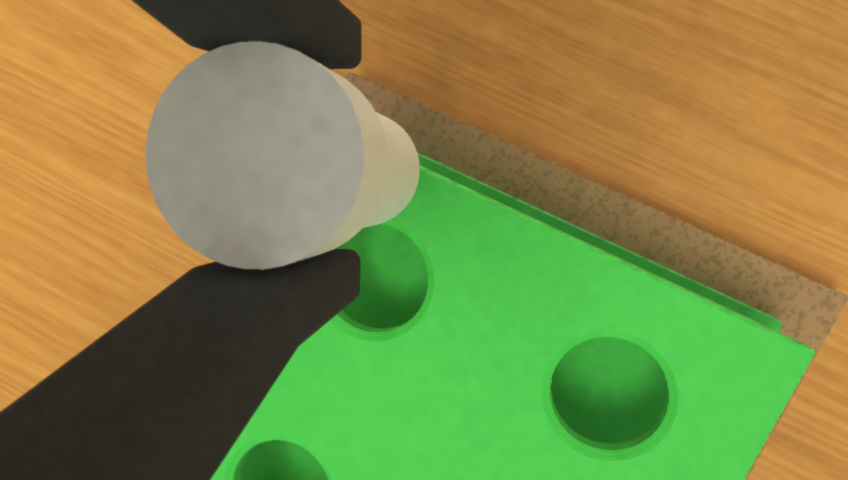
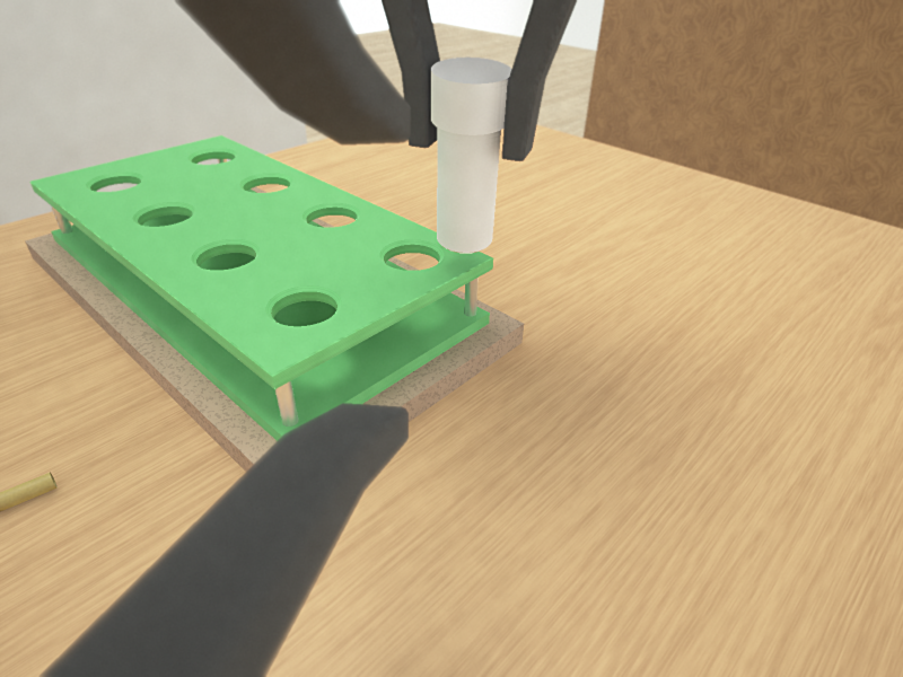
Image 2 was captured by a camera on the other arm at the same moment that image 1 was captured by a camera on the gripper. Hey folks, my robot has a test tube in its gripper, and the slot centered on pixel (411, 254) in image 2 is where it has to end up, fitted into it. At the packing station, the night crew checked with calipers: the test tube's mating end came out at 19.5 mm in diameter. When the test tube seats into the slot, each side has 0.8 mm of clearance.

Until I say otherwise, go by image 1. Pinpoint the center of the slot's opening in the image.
(372, 279)

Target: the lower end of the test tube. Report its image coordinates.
(364, 169)

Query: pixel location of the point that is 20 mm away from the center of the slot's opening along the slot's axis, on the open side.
(339, 296)

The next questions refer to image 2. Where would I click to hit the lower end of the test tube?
(464, 239)

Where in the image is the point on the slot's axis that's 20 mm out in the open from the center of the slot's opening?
(410, 204)

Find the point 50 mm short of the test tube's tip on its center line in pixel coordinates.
(470, 93)

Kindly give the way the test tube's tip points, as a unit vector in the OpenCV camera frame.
[-0.02, 0.75, 0.67]

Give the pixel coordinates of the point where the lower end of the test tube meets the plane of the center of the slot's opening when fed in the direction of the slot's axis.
(463, 266)

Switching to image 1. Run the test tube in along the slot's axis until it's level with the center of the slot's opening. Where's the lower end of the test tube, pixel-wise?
(381, 169)

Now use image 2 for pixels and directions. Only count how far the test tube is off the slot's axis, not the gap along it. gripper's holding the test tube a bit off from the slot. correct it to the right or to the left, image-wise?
to the left

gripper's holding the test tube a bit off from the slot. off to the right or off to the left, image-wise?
to the right

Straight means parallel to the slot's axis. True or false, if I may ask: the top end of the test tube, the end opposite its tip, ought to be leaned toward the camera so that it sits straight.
False

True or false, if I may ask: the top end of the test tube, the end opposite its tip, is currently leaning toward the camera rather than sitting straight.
True

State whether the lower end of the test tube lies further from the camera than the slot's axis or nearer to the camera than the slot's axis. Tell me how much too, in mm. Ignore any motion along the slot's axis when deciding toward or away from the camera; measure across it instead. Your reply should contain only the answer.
nearer, 8.8 mm

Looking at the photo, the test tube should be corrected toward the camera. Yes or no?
No

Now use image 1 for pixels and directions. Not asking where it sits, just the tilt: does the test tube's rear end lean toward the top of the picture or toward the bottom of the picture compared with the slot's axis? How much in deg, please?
0°
